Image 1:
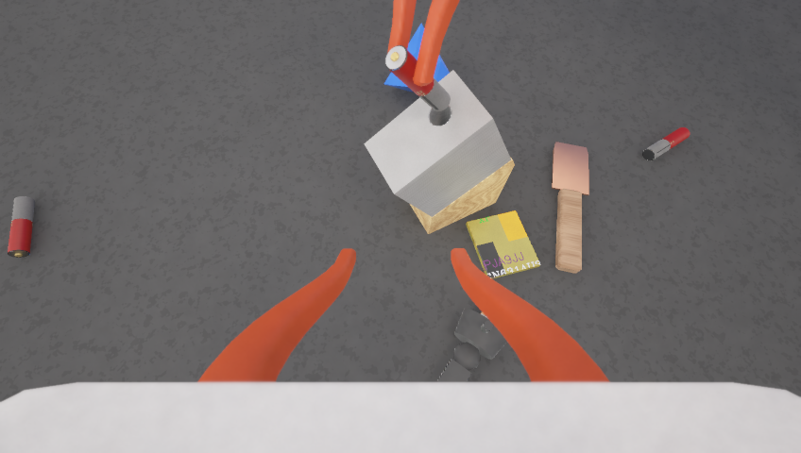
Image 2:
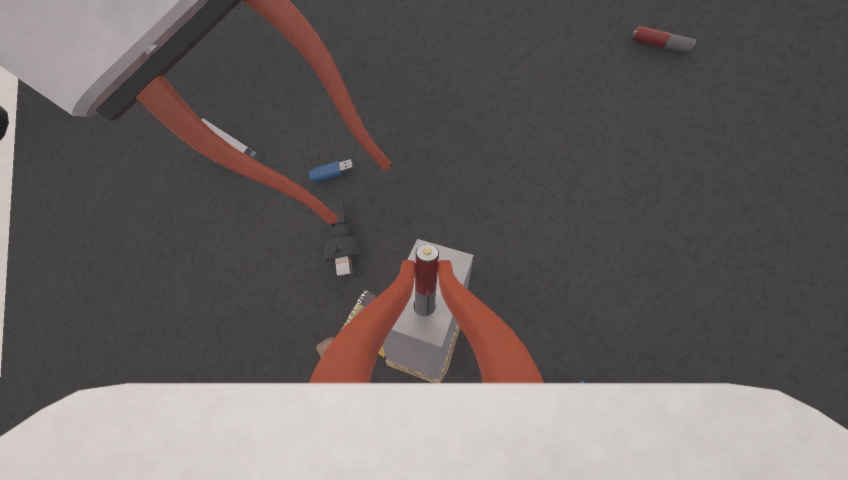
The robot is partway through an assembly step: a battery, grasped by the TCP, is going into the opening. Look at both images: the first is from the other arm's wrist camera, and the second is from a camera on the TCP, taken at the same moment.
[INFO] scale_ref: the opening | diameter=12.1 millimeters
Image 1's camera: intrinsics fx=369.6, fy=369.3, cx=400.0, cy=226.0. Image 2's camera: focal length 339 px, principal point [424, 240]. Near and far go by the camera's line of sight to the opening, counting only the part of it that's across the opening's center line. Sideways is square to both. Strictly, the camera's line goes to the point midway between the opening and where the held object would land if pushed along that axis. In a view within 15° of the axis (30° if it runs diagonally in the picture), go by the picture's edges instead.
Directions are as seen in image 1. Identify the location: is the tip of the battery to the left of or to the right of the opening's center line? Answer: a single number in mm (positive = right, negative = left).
4.1
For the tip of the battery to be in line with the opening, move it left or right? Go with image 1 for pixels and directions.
left
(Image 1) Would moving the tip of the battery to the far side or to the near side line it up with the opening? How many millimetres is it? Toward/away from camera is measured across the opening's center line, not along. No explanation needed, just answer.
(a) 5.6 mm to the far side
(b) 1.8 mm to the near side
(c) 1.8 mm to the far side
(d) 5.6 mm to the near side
b
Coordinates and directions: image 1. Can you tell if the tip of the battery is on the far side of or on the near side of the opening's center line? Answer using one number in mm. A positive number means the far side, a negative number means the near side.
1.8
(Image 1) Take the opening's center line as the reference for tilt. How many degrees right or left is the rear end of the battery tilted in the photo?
7° left.
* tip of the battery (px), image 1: [441, 101]
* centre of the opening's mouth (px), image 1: [439, 114]
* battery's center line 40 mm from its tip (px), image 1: [400, 62]
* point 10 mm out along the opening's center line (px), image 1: [433, 105]
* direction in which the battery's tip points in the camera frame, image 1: [0.51, 0.11, 0.86]
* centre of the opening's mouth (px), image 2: [424, 305]
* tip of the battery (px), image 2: [424, 308]
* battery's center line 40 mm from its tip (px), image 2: [427, 258]
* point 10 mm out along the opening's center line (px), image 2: [424, 297]
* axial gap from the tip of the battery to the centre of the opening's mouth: 5.9 mm
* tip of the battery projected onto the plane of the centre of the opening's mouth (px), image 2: [424, 313]
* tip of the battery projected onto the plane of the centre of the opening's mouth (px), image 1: [444, 107]
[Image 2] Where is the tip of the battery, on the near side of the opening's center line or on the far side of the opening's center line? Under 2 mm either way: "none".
near side
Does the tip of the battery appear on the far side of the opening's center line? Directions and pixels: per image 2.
no
